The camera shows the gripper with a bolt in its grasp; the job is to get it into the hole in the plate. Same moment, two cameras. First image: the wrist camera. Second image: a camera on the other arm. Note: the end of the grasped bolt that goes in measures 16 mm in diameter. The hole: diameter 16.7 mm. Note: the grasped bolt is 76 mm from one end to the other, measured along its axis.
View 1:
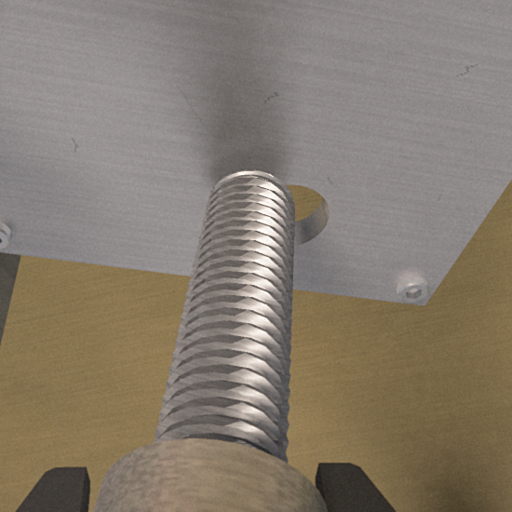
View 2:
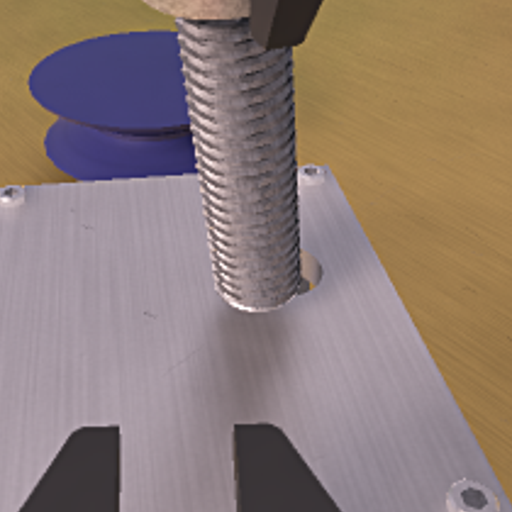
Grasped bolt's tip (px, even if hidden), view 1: [251, 205]
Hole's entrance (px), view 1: [285, 217]
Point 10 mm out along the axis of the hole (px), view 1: [291, 255]
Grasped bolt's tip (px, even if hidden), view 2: [257, 279]
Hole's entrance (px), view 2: [278, 269]
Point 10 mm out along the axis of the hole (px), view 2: [281, 226]
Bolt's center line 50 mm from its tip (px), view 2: [235, 42]
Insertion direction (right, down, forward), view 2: [0.02, 0.86, 0.51]
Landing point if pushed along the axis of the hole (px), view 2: [256, 300]
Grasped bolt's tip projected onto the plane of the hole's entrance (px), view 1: [249, 188]
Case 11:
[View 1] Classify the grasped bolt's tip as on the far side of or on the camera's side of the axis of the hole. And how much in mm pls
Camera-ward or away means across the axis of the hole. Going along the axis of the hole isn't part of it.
Camera's side, 8.7 mm
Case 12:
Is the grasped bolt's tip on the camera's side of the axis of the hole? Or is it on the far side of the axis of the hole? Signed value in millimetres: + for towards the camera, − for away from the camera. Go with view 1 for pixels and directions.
8.7
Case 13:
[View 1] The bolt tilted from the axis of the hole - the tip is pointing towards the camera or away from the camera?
Away
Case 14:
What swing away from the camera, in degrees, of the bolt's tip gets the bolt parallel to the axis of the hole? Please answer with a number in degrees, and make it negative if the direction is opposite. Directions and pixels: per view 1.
-10
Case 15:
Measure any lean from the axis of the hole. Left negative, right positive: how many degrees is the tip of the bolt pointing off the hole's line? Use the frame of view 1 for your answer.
7°
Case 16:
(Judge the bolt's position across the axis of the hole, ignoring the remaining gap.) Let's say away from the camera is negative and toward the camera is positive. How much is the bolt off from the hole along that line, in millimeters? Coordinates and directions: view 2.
+9.9 mm
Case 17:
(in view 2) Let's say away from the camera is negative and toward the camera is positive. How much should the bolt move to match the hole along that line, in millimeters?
-9.9 mm
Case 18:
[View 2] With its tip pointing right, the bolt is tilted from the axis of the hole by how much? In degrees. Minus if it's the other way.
5
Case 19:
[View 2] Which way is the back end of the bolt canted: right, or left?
It's canted left.
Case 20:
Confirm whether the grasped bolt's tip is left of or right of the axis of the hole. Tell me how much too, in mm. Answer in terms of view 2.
Left, 3.8 mm
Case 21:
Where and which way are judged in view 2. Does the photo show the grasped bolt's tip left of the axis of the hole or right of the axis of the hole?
Left
